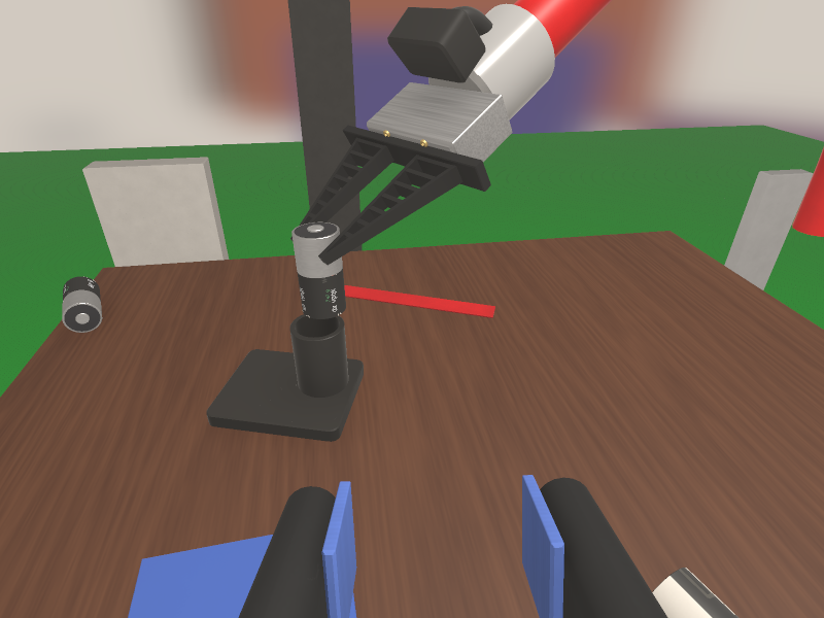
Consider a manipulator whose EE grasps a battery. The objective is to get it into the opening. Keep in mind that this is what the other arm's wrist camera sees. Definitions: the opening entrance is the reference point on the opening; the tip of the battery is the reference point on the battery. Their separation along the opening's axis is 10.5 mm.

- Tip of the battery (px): (324, 308)
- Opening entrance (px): (317, 324)
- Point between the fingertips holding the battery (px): (308, 251)
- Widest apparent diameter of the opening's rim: 45 px
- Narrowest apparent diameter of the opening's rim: 24 px
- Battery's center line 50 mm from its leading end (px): (315, 229)
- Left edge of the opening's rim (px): (294, 327)
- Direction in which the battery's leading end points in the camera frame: [0.02, 0.87, 0.49]
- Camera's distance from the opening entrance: 30.9 cm
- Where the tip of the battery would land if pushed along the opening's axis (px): (326, 323)
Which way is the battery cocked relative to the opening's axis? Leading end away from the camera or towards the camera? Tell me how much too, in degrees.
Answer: Towards, 2 degrees
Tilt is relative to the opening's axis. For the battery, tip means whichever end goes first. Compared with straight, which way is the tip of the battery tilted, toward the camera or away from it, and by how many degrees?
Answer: Toward the camera, 2°
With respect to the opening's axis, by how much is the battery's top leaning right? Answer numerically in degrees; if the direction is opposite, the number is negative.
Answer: -1
